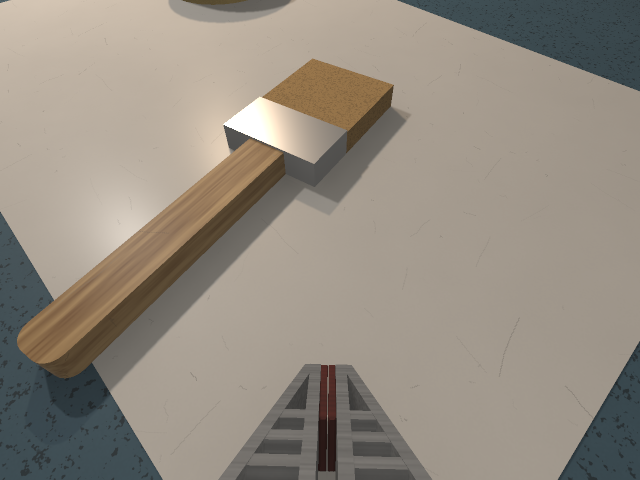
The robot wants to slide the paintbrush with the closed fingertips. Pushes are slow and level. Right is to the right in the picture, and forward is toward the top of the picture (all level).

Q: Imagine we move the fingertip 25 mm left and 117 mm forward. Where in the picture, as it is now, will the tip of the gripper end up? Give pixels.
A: [269, 129]

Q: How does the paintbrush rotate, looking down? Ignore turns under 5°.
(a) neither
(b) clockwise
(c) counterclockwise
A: a

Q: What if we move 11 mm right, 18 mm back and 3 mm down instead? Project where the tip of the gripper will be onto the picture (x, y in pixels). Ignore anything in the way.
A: [372, 461]

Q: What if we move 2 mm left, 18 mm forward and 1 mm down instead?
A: [319, 330]
